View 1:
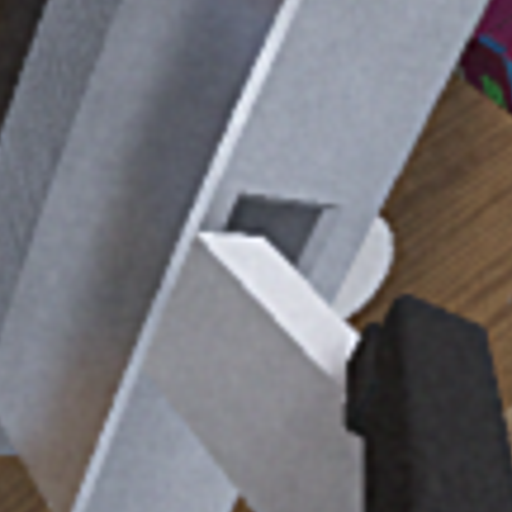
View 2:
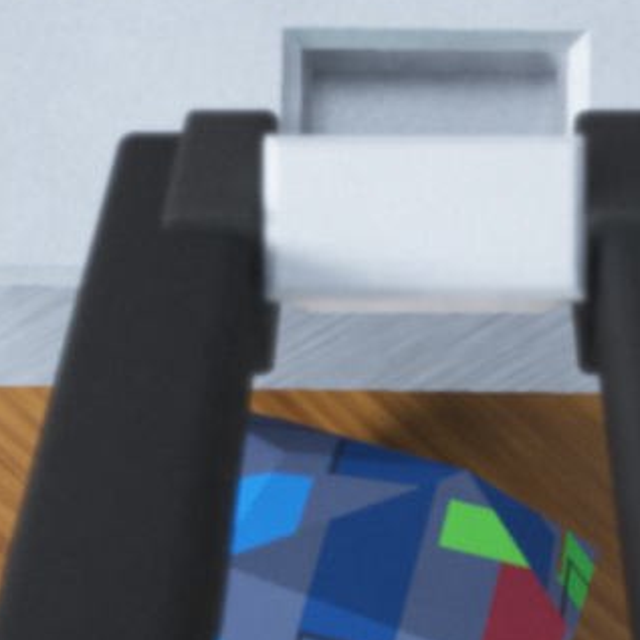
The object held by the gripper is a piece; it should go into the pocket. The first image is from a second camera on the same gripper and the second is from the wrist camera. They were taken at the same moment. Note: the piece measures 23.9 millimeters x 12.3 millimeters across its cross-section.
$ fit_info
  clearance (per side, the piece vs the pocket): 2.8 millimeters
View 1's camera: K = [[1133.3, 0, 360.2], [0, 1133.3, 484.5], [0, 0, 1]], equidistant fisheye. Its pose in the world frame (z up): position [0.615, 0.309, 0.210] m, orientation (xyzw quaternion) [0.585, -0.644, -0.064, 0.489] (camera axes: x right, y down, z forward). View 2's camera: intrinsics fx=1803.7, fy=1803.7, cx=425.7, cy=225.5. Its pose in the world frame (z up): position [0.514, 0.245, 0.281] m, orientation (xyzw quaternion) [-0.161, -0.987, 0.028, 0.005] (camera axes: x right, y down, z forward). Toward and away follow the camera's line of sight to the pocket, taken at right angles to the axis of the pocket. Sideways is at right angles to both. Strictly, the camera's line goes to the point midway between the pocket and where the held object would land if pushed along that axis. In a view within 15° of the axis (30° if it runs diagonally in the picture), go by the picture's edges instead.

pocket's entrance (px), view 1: [252, 287]
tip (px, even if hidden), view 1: [198, 299]
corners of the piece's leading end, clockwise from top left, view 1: [195, 234], [251, 238], [200, 358], [145, 358]
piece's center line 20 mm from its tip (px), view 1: [265, 376]
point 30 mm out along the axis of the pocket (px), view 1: [354, 400]
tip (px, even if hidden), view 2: [430, 253]
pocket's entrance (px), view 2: [434, 128]
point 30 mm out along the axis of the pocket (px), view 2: [435, 92]
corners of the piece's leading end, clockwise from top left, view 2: [325, 204], [535, 204], [535, 304], [324, 304]
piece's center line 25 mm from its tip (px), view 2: [428, 240]
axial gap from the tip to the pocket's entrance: 5 mm
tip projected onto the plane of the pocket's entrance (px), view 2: [430, 255]
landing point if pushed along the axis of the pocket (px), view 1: [183, 281]

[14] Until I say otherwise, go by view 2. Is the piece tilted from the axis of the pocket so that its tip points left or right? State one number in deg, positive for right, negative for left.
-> 0.5

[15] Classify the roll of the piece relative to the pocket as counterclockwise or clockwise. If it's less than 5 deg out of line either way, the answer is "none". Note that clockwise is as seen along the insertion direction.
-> none

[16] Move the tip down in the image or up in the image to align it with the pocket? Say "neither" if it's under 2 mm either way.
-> up

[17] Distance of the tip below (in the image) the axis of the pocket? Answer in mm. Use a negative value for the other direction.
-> 14
